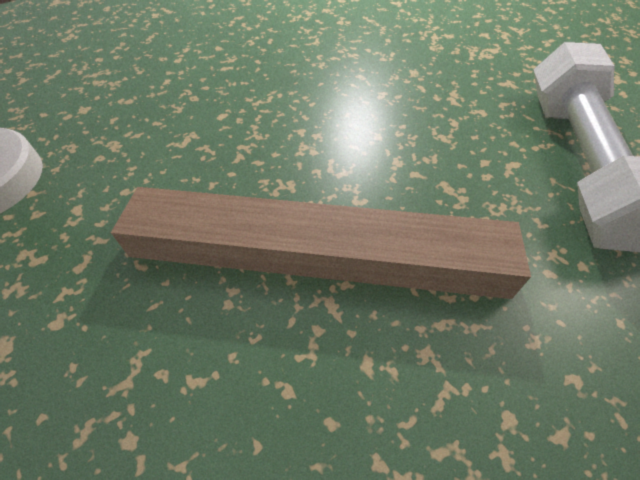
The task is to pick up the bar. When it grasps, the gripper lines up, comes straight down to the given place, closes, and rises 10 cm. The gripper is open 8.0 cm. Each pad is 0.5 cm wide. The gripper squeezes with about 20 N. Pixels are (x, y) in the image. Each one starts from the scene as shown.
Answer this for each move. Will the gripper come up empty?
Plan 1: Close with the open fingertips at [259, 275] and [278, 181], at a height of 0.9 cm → No.
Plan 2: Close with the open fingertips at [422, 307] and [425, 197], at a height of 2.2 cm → No.
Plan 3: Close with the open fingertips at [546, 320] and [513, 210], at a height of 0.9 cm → Yes.
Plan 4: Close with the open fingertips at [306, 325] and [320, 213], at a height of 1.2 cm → No.
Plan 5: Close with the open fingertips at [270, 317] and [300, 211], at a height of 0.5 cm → No.
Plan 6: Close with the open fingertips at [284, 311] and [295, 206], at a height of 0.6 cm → No.
